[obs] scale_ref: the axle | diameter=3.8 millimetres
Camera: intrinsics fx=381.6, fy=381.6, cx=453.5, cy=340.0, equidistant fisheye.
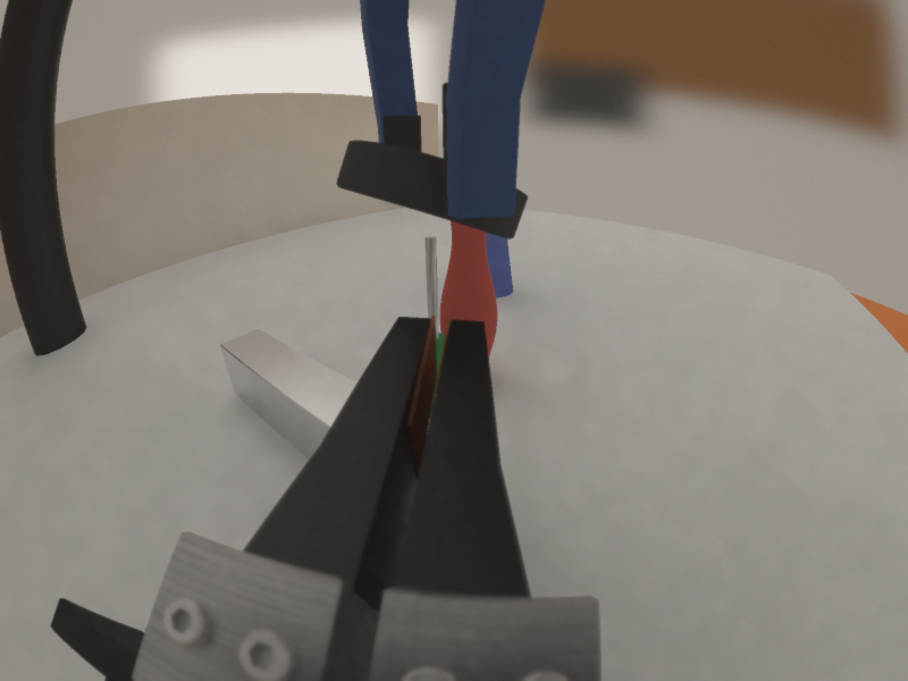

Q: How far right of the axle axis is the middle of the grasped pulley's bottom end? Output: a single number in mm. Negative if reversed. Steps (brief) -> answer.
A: Lower end at [425, 210], axle at [430, 237]
Gap along the axis ≈ 12.8 mm
Pushed straight on, it lands at [426, 257]
Its miss has a component of 4.5 px left
Scale that way ≈ 3.27 px/mm
Offset = 4.5 / 3.27 = 1.4 mm
Answer: -1.4

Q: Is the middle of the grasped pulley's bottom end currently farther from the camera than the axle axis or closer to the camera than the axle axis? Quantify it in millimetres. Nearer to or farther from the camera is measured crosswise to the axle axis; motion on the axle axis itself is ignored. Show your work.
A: Lower end at [425, 210], axle at [430, 237]
Gap along the axis ≈ 12.8 mm
Pushed straight on, it lands at [426, 257]
Its miss has a component of 19.9 px closer to the camera
Scale that way ≈ 0.69 px/mm
Offset = 19.9 / 0.69 = 28.8 mm
Answer: 28.8 mm closer

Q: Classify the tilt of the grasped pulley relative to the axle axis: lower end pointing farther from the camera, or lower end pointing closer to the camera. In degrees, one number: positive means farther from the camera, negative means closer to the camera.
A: -6

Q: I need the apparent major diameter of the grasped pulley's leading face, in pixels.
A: 185

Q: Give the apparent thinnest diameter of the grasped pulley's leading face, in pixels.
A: 5

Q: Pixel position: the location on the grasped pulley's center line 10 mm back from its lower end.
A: [436, 174]

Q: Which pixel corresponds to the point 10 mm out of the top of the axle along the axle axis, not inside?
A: [429, 208]

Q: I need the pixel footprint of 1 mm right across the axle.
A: 2.9

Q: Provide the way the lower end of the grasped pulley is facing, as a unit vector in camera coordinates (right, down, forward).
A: [-0.31, 0.90, 0.31]

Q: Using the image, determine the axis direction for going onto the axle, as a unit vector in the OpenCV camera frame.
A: [0.01, 0.89, 0.45]

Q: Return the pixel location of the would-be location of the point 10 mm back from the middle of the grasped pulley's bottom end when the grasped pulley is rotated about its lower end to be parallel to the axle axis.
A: [423, 173]
